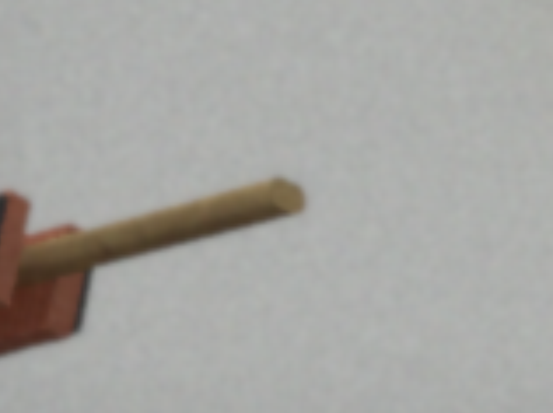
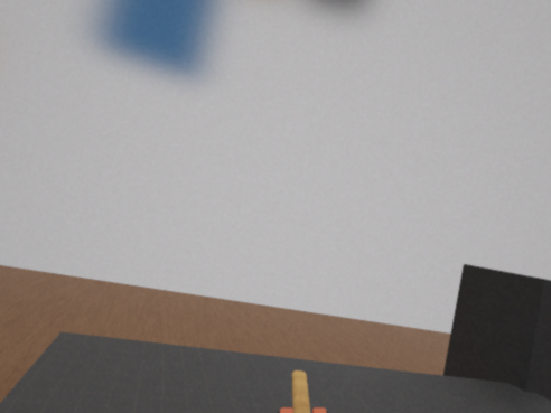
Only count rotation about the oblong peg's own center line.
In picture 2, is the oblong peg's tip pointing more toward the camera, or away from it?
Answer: away
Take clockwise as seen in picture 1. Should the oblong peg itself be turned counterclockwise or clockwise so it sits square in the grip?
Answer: clockwise
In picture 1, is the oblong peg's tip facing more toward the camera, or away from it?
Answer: toward
